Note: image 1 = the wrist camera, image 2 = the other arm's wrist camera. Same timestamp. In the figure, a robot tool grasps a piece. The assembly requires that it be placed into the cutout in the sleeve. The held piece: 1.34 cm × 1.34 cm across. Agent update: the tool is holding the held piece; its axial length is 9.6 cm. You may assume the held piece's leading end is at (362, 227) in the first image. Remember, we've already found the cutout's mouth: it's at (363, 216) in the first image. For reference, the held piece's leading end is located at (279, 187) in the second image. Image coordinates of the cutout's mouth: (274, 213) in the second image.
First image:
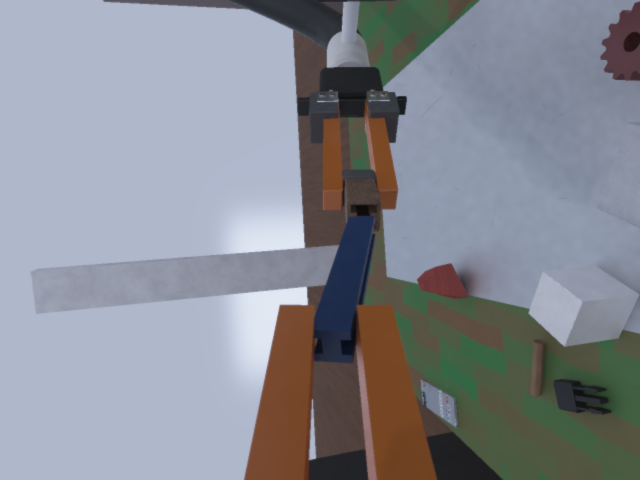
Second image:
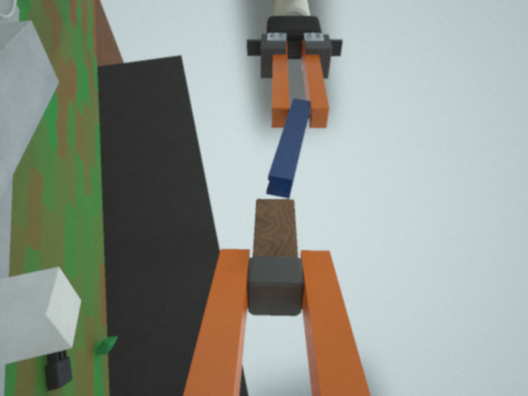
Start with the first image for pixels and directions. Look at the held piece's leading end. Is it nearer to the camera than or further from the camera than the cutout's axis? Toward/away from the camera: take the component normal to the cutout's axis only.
Nearer
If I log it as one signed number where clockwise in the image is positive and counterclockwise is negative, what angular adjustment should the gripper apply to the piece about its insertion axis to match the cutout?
5.0°
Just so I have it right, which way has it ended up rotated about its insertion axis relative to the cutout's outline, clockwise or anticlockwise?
Anticlockwise
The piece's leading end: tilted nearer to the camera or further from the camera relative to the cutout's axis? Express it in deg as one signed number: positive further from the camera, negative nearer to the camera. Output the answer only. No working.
3.0
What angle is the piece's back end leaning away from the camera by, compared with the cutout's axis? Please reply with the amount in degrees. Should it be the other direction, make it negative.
-3.0
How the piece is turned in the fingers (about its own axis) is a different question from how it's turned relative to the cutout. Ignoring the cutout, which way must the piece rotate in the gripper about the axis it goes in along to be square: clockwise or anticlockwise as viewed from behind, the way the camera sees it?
clockwise
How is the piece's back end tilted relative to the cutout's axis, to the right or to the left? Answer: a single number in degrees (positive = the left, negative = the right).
9.9
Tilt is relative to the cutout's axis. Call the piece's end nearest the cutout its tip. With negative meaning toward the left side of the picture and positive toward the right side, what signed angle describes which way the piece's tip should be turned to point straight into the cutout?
-9.9°
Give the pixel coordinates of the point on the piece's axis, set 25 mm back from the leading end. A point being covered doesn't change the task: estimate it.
(356, 249)
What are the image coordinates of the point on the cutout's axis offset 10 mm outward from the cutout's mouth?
(365, 224)
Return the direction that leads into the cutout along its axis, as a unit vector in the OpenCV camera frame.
[0.02, -0.47, 0.88]
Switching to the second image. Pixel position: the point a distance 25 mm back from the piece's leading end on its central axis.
(286, 161)
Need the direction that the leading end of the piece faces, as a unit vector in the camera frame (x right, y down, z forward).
[-0.20, 0.64, -0.74]
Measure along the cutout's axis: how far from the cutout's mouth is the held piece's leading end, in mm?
18.8 mm
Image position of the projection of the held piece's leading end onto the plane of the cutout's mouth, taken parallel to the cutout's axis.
(279, 210)
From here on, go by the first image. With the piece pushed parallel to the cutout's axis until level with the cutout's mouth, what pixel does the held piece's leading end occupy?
(359, 213)
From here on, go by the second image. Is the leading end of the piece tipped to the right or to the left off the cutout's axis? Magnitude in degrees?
10.3° left
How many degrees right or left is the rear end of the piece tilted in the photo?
10.3° right.
